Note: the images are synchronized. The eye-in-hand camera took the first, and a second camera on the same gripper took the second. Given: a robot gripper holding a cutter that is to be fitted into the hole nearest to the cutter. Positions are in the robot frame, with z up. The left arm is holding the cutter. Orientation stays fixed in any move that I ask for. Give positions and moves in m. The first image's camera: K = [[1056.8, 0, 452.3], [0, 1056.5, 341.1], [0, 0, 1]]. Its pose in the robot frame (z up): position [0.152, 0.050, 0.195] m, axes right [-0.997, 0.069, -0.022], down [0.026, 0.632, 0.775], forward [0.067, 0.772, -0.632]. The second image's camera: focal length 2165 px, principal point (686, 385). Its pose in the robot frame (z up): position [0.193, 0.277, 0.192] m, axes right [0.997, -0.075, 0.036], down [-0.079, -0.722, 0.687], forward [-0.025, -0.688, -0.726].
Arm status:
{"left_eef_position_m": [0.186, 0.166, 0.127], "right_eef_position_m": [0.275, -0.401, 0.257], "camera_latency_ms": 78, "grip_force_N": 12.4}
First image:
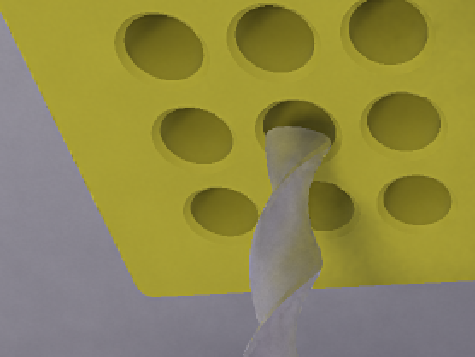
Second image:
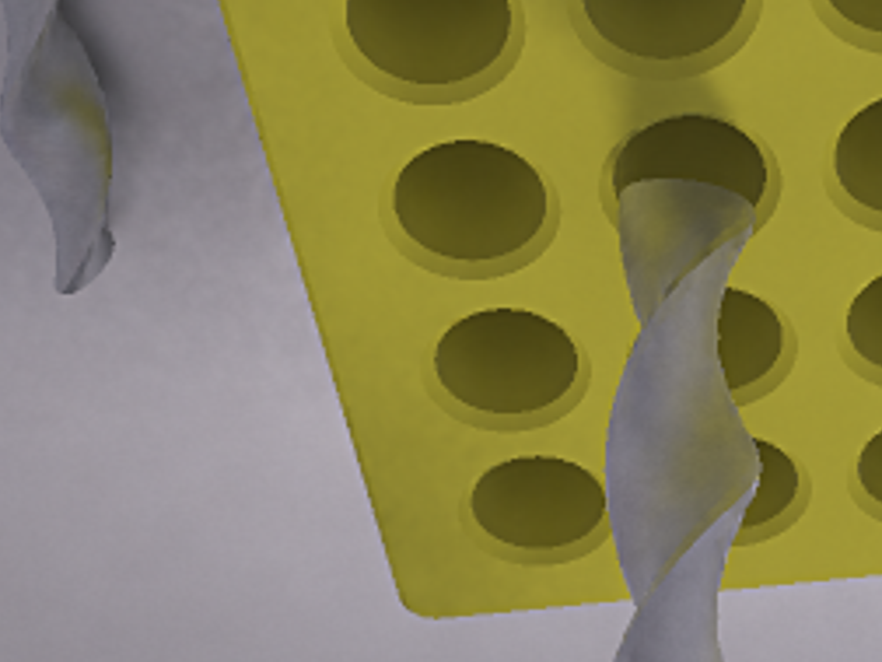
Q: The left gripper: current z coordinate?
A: 0.127 m

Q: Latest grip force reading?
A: 12.4 N
